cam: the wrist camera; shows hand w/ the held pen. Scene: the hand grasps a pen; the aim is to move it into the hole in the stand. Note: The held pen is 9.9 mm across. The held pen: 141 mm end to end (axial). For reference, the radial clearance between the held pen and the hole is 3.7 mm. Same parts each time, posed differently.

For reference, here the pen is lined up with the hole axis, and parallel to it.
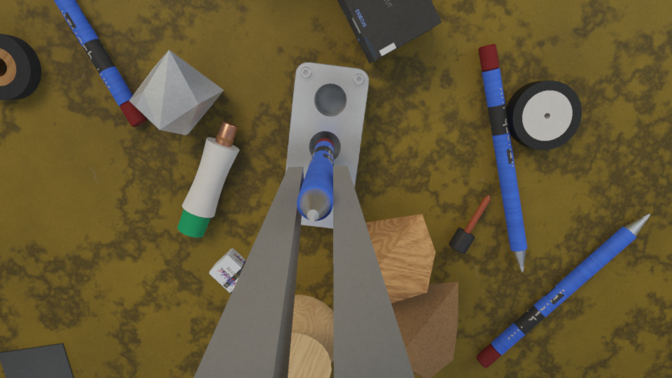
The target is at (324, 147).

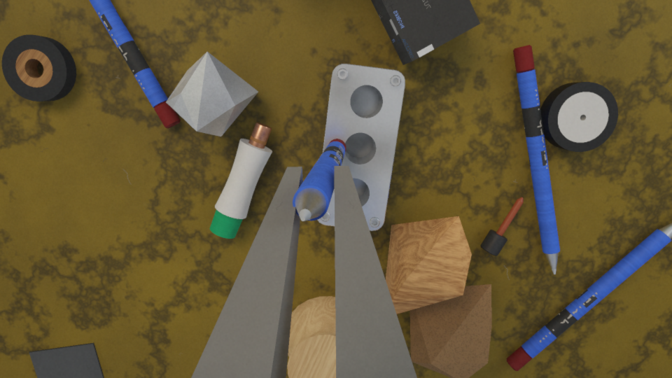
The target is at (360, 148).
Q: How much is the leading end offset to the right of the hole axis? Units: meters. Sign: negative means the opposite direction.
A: -0.012
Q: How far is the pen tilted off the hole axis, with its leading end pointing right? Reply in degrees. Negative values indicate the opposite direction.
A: 2.8
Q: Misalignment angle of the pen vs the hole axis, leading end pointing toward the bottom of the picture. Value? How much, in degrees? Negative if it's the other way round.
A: 0.1
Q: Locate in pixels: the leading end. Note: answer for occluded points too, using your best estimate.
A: (337, 147)

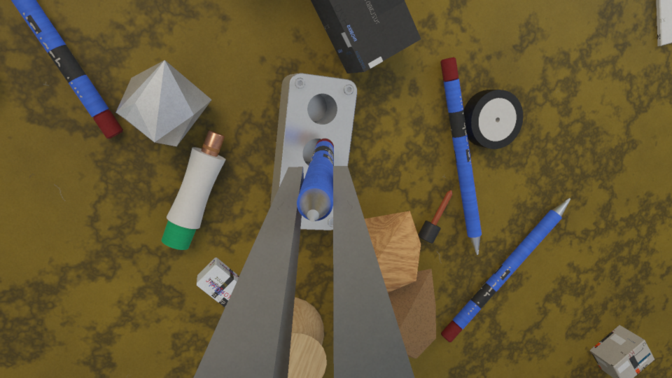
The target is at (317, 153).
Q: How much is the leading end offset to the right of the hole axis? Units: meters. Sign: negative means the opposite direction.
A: 0.001
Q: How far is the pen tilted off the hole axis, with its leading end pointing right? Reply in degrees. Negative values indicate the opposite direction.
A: 14.6
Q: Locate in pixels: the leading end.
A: (324, 147)

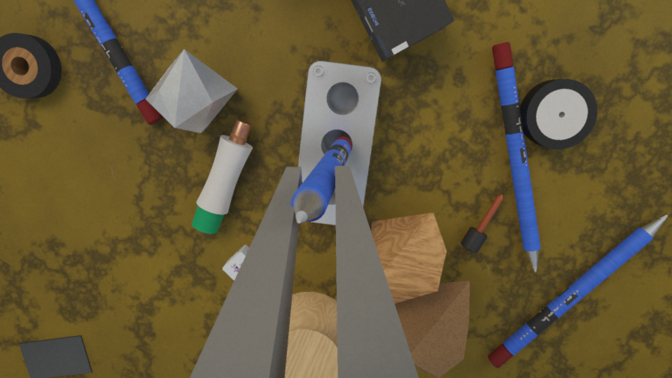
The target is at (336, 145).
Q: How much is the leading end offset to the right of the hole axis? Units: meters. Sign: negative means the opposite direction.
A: 0.004
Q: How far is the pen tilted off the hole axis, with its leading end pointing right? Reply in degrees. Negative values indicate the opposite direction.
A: 3.3
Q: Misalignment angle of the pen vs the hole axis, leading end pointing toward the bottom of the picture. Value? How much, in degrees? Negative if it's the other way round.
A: -0.3
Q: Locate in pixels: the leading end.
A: (343, 145)

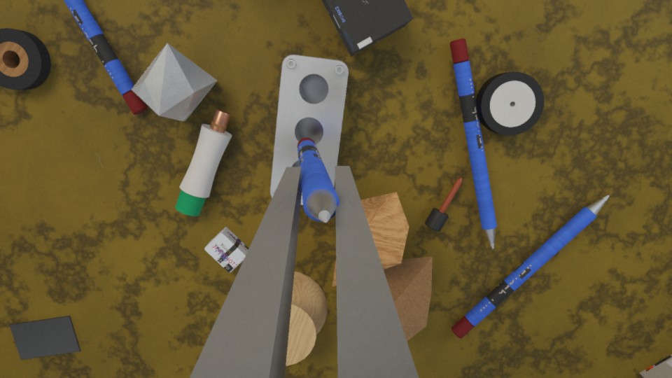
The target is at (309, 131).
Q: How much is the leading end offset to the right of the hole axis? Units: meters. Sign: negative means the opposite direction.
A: 0.000
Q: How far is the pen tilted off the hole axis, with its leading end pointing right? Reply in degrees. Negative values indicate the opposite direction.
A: -5.4
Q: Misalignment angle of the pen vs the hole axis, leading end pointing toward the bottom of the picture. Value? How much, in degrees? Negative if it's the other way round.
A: -0.3
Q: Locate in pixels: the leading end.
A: (306, 146)

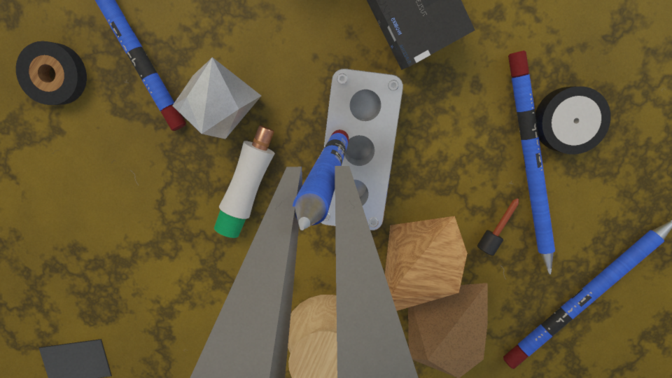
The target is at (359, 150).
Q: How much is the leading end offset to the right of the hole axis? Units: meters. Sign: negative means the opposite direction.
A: -0.011
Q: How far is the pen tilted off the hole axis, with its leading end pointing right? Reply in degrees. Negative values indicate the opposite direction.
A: 2.9
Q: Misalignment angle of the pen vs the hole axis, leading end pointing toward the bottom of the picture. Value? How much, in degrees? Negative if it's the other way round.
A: -3.3
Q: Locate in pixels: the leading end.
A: (339, 138)

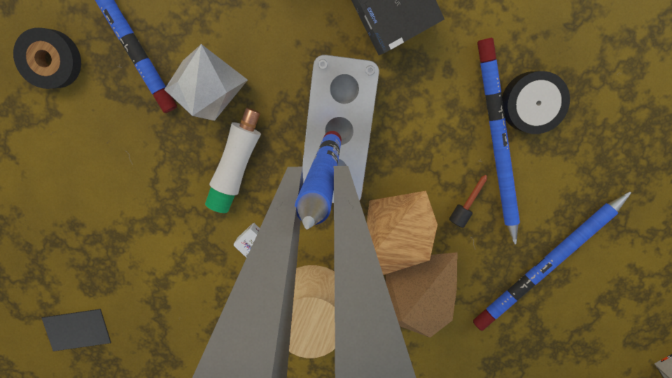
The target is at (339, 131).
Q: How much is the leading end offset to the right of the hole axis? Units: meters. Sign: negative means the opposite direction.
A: -0.004
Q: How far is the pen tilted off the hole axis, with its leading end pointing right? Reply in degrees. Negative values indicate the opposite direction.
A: 2.2
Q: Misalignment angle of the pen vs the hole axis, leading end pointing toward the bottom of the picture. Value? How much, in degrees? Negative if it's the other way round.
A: -0.6
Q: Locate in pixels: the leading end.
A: (332, 139)

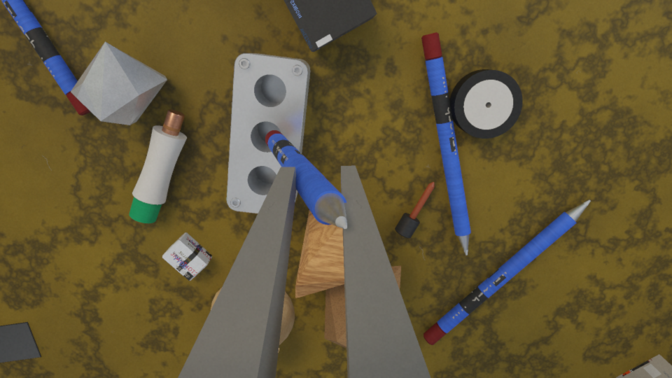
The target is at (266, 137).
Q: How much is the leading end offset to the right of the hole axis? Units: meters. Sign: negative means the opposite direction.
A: 0.006
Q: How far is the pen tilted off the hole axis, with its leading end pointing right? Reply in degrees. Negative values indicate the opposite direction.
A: -14.2
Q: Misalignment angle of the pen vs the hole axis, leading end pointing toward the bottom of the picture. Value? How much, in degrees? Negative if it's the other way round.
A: 1.1
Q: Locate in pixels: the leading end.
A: (274, 139)
